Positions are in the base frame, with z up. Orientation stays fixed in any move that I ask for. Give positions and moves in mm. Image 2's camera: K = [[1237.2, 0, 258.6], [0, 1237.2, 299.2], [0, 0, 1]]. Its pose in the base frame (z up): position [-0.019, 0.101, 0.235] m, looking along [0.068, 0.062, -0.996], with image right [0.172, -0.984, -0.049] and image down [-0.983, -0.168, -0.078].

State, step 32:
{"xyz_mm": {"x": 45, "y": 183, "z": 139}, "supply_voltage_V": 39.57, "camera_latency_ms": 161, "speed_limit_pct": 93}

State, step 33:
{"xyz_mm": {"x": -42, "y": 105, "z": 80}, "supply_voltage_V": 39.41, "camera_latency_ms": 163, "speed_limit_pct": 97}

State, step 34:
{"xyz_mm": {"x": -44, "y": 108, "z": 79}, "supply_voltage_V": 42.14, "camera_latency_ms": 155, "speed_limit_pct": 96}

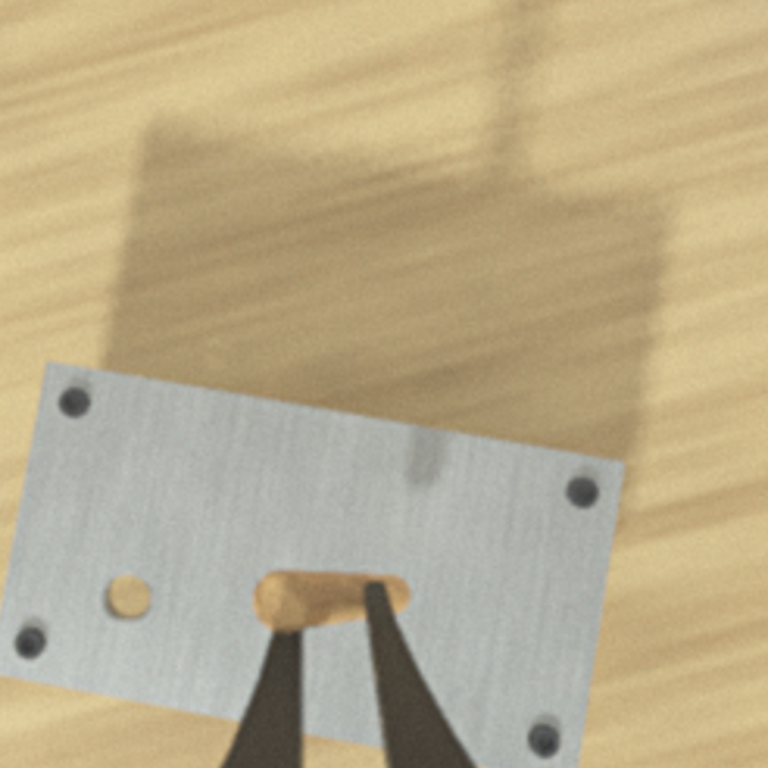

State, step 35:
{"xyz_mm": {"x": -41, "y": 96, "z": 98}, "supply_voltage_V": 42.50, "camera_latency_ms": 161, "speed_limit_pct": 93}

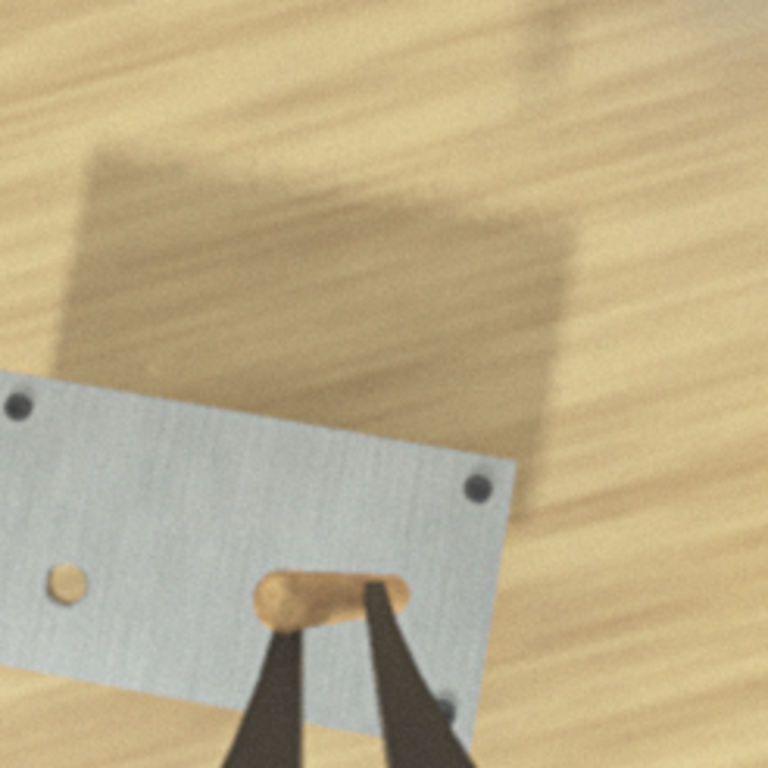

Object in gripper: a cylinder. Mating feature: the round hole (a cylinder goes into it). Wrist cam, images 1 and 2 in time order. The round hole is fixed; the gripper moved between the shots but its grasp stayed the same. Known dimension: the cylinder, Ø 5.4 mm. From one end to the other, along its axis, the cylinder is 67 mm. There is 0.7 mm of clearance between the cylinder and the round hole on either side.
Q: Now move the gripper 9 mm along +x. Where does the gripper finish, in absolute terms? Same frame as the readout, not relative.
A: {"x": -32, "y": 96, "z": 98}
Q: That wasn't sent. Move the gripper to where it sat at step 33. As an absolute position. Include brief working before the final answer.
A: Now at {"x": -41, "y": 96, "z": 98}
Move by {"x": -1, "y": 9, "z": -18}
x: -41 - 1 = -42
y: 96 + 9 = 105
z: 98 - 18 = 80
So: {"x": -42, "y": 105, "z": 80}
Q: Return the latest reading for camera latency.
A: 161 ms
